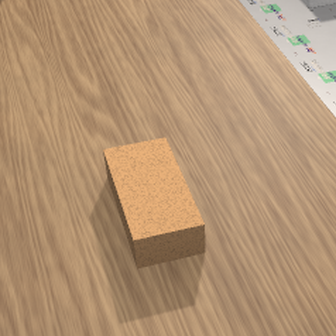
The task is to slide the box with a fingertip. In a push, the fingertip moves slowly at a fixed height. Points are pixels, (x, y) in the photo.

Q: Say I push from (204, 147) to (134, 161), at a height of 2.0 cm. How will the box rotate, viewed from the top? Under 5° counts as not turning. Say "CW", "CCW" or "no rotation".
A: CCW
